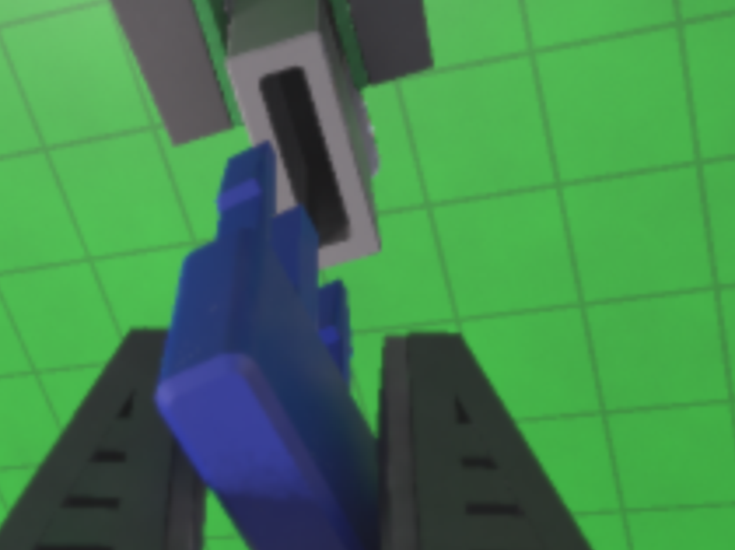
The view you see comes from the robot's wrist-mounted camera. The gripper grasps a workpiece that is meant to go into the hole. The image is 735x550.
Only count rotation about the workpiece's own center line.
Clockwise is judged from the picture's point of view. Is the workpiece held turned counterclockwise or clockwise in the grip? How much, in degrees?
counterclockwise, 27°

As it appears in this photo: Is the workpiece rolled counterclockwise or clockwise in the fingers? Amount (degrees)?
counterclockwise, 27°

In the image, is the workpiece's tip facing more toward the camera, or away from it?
away
